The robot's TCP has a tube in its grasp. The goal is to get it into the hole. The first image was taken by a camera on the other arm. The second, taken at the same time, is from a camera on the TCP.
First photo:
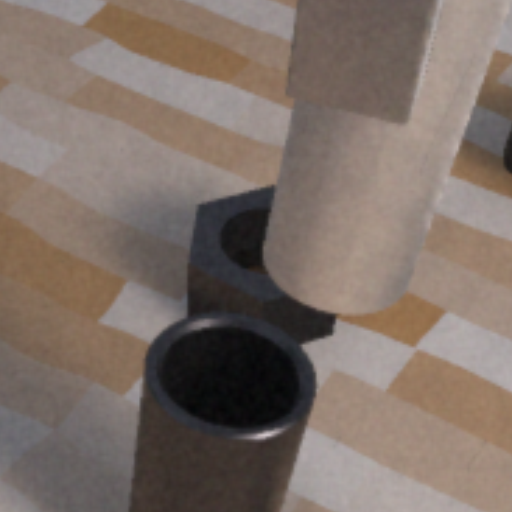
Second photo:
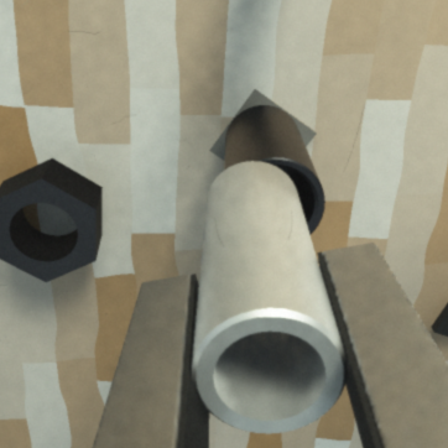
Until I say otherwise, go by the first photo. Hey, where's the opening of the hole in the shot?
[231, 370]

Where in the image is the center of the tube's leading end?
[336, 263]

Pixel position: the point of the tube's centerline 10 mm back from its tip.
[355, 197]

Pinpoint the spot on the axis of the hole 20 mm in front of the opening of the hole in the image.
[254, 258]

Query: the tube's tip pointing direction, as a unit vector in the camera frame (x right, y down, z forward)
[-0.14, 0.62, 0.77]

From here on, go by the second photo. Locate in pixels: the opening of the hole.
[274, 206]

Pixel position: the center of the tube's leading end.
[252, 204]

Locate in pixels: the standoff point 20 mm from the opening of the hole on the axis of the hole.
[281, 243]

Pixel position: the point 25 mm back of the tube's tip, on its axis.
[258, 264]

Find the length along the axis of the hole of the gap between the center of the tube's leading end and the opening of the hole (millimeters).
19.6

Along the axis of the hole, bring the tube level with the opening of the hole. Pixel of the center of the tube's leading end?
[249, 172]

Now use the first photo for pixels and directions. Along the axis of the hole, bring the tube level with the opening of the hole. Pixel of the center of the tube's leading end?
[306, 371]

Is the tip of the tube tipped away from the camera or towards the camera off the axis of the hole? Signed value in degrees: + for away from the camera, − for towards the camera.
0.0

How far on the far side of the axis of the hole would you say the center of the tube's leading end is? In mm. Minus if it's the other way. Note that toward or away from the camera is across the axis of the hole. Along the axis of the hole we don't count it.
+3.3

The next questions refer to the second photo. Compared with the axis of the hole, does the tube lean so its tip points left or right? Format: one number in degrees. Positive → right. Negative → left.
0.0
